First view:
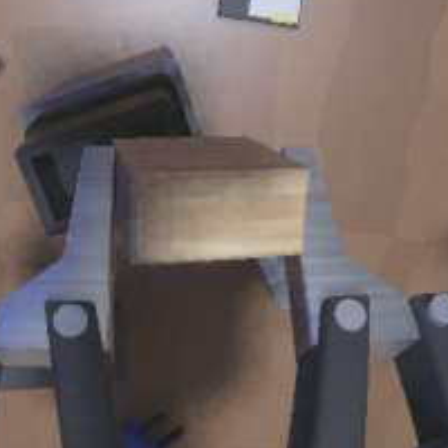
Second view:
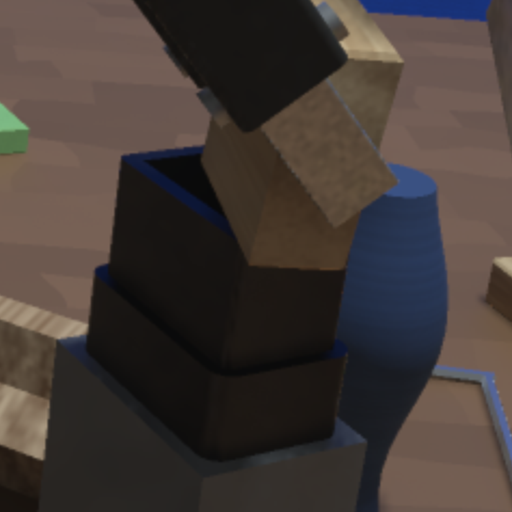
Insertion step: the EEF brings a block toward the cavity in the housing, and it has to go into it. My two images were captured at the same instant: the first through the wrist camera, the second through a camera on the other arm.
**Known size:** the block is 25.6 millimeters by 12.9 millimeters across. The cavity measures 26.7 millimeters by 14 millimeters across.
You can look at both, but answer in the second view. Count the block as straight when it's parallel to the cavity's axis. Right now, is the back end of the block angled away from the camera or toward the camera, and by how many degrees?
Toward the camera, 7 degrees
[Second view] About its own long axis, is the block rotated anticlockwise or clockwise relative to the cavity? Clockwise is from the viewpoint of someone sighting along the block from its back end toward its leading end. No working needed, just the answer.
clockwise
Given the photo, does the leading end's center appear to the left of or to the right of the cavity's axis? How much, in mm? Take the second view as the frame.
5 mm right
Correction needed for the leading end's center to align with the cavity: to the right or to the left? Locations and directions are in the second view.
left
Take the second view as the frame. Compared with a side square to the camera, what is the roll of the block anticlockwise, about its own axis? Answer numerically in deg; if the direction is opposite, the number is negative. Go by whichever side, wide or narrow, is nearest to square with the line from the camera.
23
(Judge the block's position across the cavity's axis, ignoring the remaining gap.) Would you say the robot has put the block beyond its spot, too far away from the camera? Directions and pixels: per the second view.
No
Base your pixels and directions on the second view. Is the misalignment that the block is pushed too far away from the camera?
No
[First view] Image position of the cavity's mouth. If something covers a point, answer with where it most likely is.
[105, 169]
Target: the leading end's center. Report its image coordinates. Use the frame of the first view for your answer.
[179, 170]
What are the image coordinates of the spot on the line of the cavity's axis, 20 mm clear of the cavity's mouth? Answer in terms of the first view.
[96, 201]
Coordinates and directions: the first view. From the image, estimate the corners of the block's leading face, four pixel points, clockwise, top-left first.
[115, 142], [240, 139], [238, 196], [116, 201]
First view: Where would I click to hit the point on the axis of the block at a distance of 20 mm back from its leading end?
[203, 196]
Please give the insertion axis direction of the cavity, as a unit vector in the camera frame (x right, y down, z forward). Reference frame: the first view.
[0.02, -0.31, 0.95]
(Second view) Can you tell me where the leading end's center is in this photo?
[267, 217]
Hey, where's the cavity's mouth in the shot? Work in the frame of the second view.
[233, 189]
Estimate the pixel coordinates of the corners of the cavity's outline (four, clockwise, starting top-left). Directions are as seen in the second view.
[142, 160], [220, 150], [330, 221], [247, 233]
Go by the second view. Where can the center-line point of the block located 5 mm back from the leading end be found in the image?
[276, 186]
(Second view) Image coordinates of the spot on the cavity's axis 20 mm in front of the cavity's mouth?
[252, 57]
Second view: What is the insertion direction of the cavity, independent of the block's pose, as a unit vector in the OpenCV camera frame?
[-0.08, 0.94, 0.33]
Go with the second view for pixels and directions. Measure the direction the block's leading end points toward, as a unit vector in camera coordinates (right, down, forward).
[-0.14, 0.88, 0.46]
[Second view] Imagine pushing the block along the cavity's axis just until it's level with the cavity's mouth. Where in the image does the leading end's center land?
[265, 231]
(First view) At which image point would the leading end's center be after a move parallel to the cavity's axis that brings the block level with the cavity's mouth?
[178, 167]
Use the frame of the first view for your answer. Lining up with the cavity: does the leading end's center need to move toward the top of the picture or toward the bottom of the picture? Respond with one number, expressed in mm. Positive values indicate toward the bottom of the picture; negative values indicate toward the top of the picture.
1
